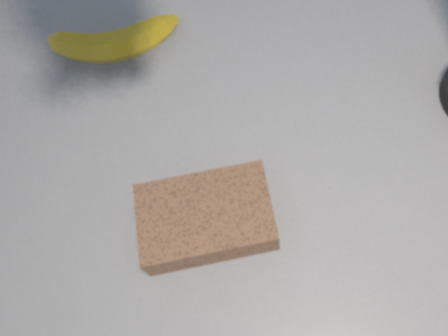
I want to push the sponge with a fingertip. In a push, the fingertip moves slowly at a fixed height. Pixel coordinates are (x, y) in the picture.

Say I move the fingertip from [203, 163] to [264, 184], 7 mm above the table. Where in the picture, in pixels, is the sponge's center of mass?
[206, 217]

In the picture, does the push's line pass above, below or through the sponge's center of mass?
Above it

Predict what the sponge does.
It slides, and turns clockwise by about 20° (seen from above).
